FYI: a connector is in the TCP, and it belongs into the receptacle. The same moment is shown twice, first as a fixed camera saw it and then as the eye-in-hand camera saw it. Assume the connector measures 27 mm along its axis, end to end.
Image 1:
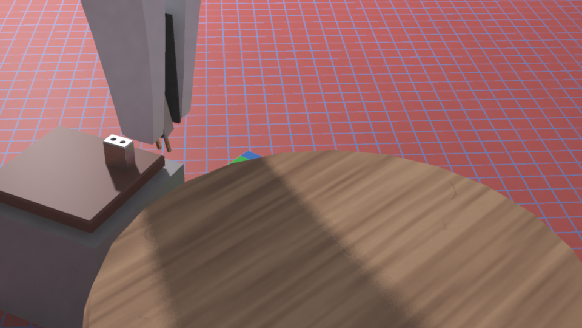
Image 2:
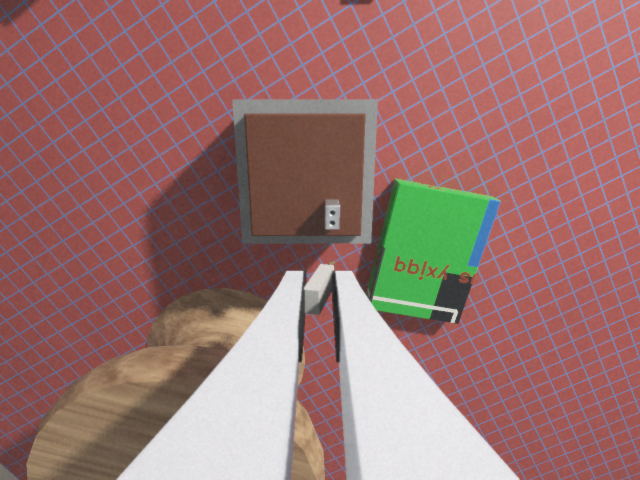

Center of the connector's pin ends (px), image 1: (164, 149)
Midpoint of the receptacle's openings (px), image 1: (118, 140)
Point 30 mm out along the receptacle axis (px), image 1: (108, 53)
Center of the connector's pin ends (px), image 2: (332, 267)
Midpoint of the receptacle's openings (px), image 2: (332, 218)
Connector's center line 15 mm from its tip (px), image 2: (321, 284)
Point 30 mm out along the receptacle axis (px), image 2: (335, 250)
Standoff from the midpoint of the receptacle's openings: 1.6 mm
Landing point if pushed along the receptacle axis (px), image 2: (332, 265)
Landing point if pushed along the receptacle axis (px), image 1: (164, 153)

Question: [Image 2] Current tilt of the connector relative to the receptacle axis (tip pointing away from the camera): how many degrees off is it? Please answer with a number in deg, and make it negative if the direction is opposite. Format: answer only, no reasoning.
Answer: 3

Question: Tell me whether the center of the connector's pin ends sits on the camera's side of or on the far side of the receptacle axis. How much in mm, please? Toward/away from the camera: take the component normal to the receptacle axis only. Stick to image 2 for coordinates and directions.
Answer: 17.0 mm to the far side

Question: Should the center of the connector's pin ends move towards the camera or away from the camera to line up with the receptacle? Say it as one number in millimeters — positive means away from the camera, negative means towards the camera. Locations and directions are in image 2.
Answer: -17.0

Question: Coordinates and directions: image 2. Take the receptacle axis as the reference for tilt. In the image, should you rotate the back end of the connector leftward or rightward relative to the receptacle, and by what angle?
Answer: Rightward, 14°

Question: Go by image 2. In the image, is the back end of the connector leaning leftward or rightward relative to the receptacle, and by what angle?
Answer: Leftward, 14°

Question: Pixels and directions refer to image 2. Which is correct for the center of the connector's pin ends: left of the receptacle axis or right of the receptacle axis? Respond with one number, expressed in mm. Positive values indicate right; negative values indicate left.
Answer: -1.4

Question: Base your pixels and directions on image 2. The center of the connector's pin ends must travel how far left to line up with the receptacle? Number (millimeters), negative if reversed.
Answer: -1.4

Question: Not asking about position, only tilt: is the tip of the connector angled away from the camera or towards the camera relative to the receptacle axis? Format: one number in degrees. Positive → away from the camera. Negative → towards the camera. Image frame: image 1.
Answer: 11

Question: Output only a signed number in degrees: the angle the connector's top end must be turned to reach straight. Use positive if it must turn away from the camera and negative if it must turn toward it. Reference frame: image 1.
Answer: 11
